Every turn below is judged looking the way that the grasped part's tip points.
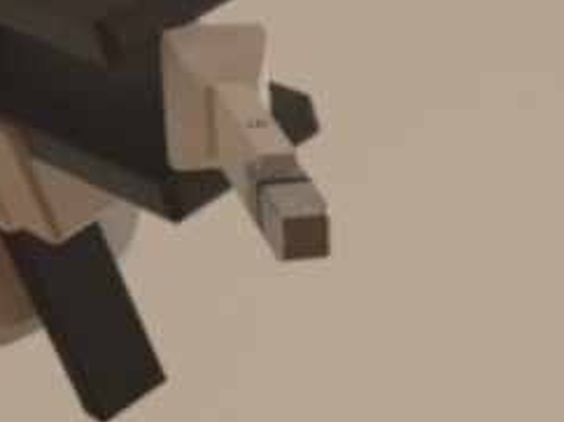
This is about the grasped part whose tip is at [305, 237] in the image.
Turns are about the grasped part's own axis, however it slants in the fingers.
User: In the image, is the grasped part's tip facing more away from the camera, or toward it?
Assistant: Toward
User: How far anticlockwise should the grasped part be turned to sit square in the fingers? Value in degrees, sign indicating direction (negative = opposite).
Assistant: -17
